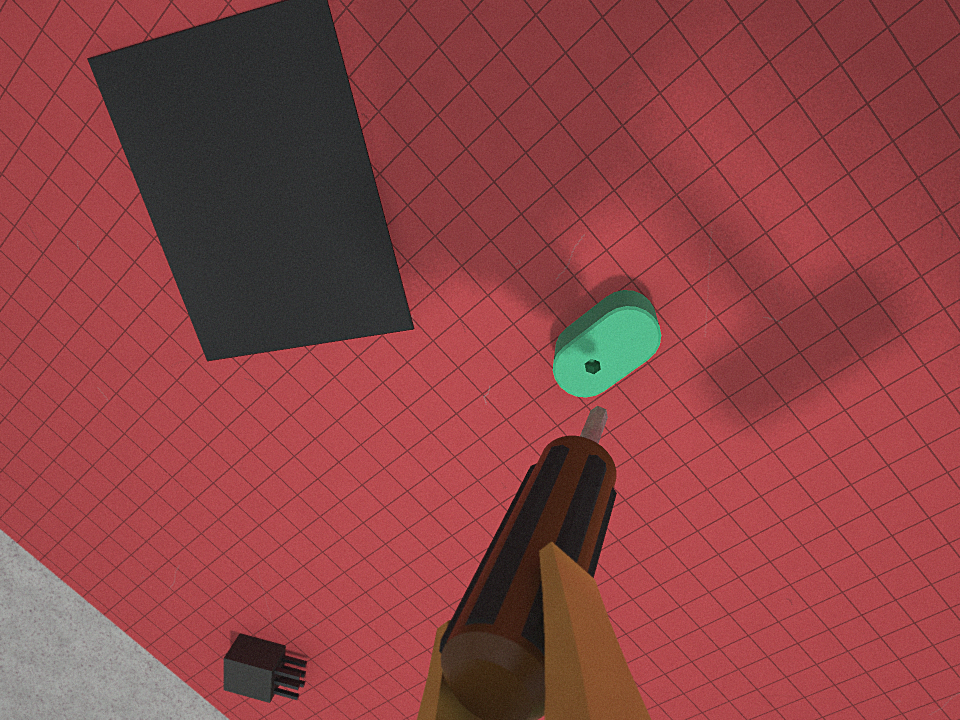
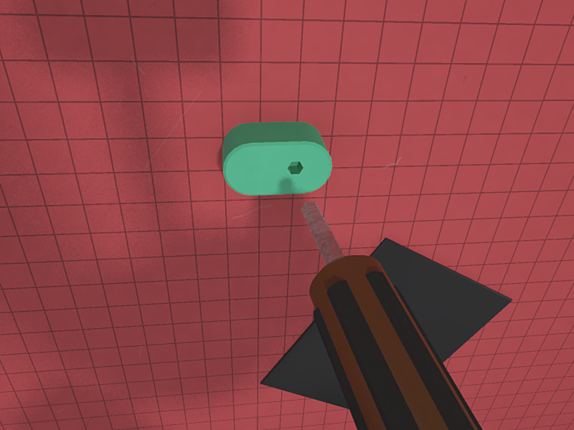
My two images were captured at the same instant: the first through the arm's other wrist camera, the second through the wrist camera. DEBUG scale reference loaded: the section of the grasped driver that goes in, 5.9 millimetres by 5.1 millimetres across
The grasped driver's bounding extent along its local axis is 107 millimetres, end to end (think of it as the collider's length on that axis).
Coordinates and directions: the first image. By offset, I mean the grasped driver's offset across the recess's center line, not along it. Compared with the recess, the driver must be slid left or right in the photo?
Left
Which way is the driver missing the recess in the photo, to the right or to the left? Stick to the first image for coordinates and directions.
It's missing it to the right.
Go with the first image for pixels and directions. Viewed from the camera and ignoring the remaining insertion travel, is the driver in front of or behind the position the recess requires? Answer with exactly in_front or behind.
behind
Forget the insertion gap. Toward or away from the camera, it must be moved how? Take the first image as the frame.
Toward the camera
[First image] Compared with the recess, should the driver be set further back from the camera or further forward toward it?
Further forward
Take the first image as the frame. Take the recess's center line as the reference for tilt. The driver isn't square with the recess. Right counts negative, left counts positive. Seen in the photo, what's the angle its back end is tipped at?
11°
